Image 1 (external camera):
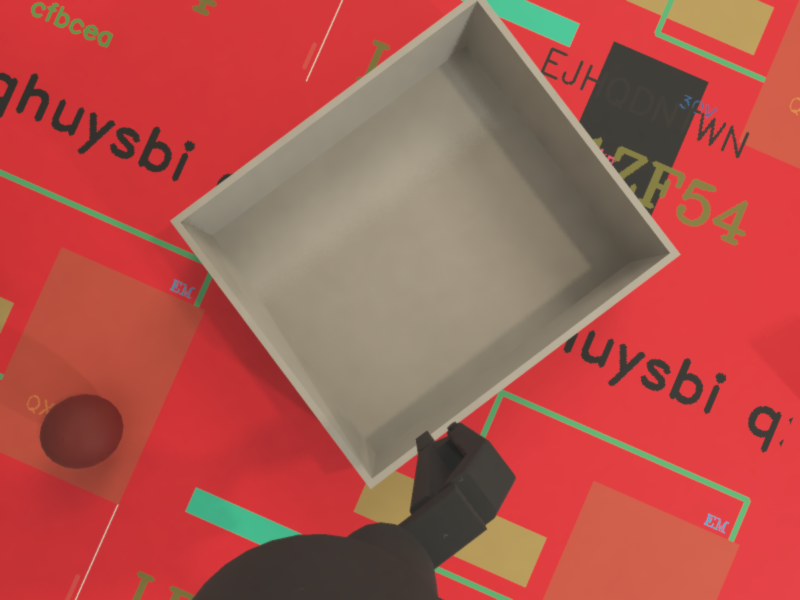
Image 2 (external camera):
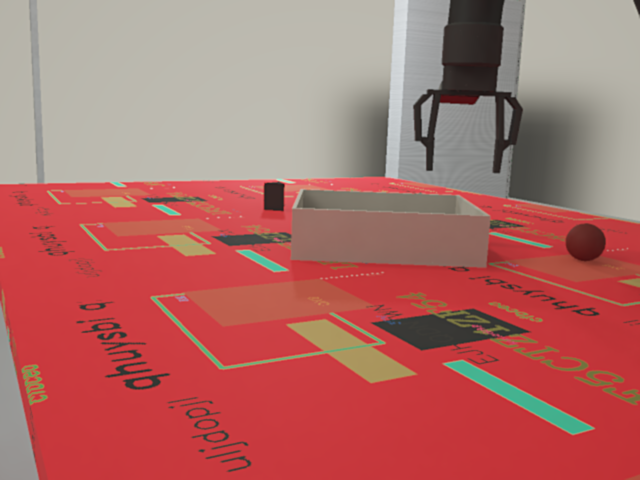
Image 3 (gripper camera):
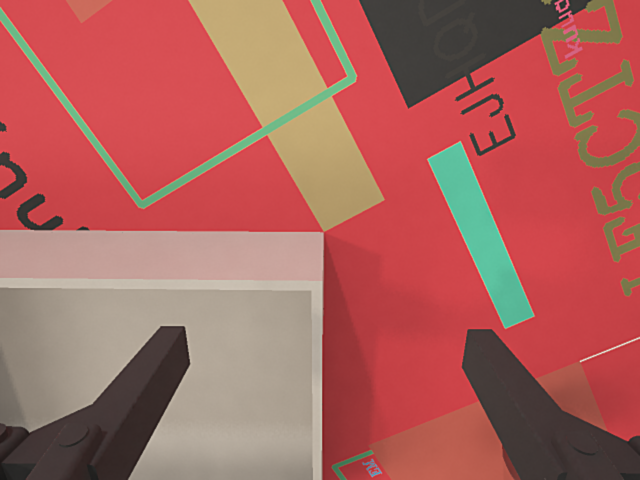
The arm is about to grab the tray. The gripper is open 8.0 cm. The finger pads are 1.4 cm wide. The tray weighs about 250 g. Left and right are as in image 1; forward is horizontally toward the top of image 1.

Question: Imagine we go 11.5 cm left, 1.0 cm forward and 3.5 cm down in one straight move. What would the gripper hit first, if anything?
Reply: Nothing
